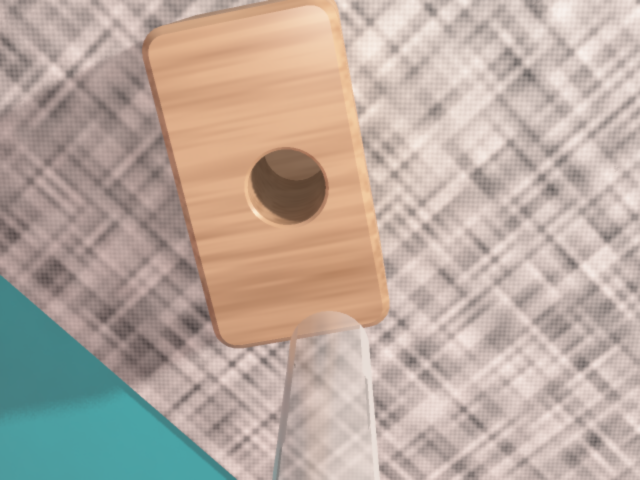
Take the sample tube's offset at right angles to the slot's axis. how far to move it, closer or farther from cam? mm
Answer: closer, 29 mm
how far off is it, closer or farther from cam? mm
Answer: farther, 29 mm
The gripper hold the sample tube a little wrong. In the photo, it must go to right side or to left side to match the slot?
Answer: Left side
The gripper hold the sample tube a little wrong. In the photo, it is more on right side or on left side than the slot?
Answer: Right side
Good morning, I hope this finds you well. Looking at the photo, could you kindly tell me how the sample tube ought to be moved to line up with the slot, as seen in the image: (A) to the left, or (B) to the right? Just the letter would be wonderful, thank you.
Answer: A
